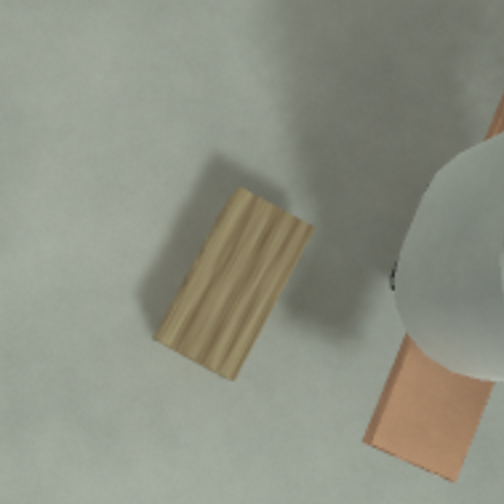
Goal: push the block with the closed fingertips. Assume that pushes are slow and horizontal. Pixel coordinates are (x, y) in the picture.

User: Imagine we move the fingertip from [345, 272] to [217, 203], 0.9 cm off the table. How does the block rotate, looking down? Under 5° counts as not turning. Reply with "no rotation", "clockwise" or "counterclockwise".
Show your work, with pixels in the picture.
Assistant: In the picture, it goes mostly left.
The center of mass is at [230, 285].
The push's line passes above the center of mass.
Pushing left, above the center of mass, turns it counterclockwise.
Answer: counterclockwise
